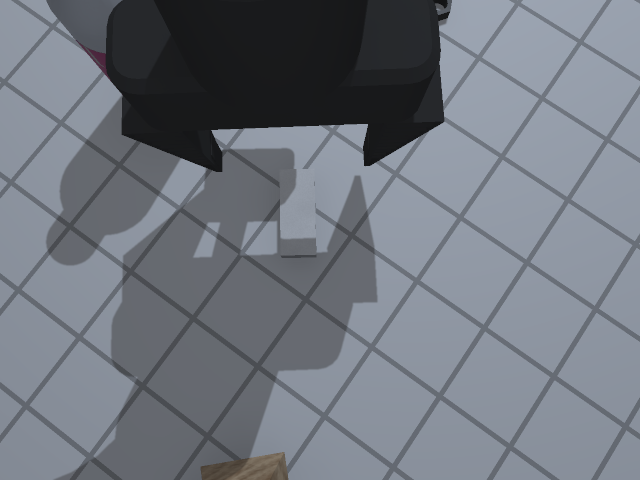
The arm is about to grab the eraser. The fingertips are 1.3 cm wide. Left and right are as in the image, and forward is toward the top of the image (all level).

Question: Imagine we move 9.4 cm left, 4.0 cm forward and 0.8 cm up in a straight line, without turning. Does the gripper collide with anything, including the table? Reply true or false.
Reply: true
